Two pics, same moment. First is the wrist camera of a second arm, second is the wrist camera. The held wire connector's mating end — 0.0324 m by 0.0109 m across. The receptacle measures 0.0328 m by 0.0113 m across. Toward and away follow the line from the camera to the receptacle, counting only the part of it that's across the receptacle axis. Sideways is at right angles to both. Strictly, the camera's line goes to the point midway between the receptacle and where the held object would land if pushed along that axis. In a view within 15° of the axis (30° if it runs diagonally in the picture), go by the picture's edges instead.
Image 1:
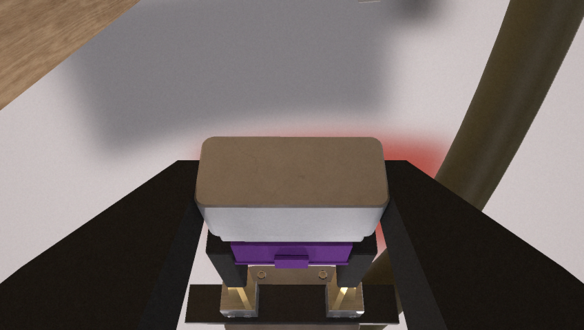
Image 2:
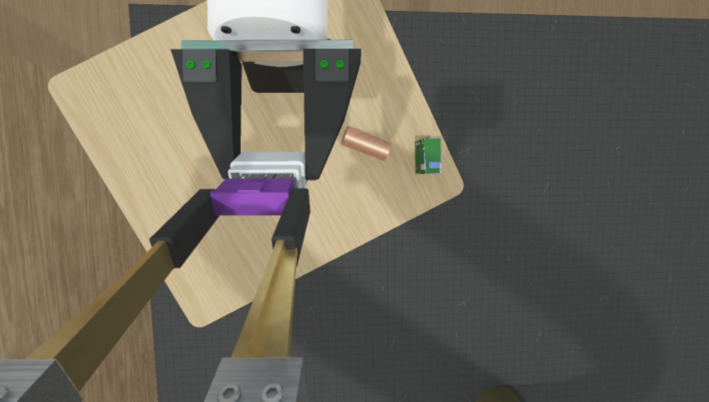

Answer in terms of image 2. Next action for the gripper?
It's lined up and straight, so push it straight in.

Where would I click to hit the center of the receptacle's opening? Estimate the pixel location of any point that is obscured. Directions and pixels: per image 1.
(292, 216)

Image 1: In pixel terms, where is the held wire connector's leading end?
(291, 226)

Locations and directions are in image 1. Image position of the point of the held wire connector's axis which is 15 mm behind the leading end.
(291, 244)

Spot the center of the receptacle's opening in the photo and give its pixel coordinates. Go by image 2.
(264, 182)

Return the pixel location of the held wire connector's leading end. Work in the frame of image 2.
(261, 188)

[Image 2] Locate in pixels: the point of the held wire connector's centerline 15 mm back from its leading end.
(252, 202)

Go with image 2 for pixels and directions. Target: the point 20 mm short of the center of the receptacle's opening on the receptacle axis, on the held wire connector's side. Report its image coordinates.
(253, 201)

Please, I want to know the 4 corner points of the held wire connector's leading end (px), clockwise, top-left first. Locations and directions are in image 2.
(225, 178), (293, 177), (295, 198), (230, 198)

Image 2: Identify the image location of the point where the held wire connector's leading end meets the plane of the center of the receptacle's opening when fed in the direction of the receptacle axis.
(264, 182)

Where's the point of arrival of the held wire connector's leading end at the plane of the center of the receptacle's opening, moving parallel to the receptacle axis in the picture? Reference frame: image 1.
(291, 216)
